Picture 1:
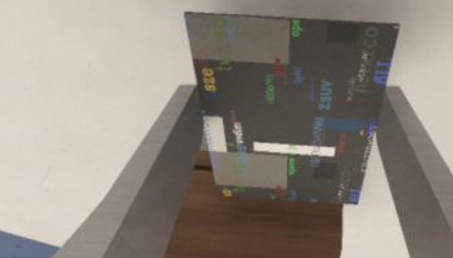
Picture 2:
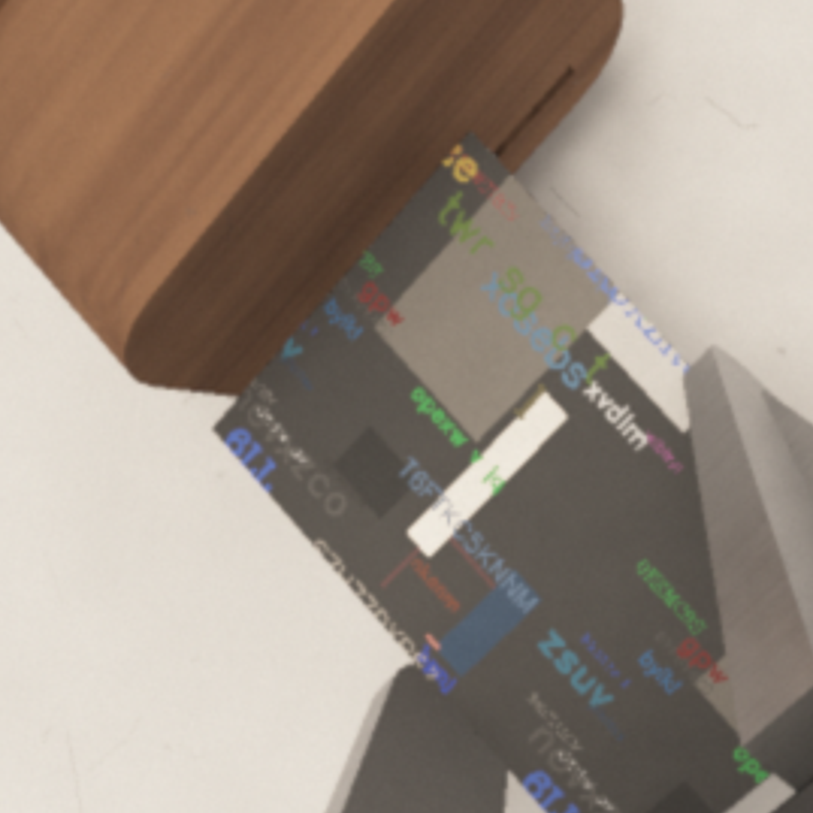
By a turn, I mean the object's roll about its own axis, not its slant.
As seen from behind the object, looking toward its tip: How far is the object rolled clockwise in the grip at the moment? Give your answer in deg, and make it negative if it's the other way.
4

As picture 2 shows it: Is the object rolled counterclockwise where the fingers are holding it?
no

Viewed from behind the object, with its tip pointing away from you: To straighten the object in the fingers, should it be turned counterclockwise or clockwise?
counterclockwise

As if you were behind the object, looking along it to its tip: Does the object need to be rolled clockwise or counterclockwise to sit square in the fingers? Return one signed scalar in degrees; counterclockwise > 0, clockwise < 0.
4
